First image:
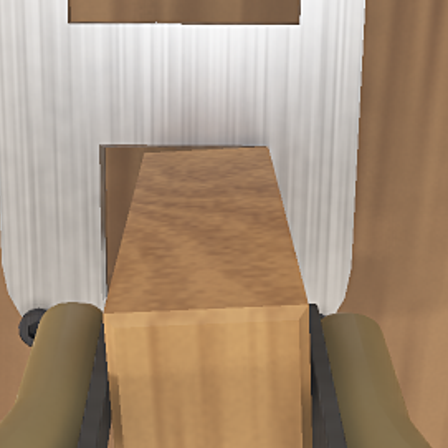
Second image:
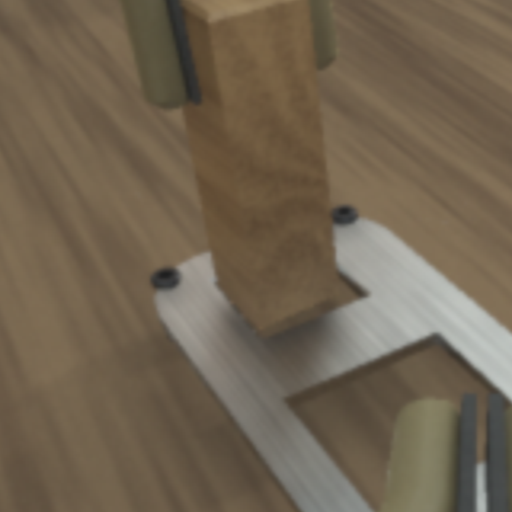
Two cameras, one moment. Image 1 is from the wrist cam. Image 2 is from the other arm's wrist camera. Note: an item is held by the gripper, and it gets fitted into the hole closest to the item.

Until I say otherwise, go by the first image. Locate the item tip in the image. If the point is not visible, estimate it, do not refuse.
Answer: [209, 207]
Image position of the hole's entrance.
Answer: [182, 225]
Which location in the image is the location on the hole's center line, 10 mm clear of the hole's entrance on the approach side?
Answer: [181, 246]
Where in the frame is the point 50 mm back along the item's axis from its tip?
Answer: [210, 348]
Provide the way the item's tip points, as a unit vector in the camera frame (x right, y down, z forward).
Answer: [0.03, -0.27, 0.96]
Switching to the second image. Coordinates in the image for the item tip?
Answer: [278, 293]
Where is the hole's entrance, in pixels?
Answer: [289, 286]
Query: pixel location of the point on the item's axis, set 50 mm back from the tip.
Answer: [243, 60]
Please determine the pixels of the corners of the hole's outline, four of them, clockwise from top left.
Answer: [213, 279], [313, 242], [368, 294], [262, 337]
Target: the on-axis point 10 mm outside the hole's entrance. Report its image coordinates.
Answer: [283, 246]
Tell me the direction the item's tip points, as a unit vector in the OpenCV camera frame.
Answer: [0.02, 0.81, 0.59]
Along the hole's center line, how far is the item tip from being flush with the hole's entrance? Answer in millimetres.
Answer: 2.0 mm
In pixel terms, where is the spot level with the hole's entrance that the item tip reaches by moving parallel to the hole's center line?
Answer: [279, 301]
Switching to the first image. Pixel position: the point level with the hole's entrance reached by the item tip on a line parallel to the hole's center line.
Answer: [209, 203]
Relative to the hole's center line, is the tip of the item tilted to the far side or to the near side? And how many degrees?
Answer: 0°
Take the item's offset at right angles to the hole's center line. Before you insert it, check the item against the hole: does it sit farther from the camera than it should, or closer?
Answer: Closer
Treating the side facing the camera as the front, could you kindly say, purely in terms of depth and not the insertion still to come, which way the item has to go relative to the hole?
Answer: Toward the back
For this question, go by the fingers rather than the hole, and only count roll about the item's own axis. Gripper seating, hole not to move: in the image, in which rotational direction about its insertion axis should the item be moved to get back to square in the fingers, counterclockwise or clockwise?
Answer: Clockwise
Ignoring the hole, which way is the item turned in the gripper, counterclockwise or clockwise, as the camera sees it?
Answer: It's turned counterclockwise in the gripper.
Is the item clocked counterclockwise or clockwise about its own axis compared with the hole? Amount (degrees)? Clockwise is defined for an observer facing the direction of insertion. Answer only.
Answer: counterclockwise, 4°
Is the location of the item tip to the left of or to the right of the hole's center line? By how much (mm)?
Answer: right, 3.9 mm
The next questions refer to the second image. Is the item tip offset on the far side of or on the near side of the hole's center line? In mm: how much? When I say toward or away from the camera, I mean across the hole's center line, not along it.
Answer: near side, 4.7 mm
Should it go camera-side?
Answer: No.
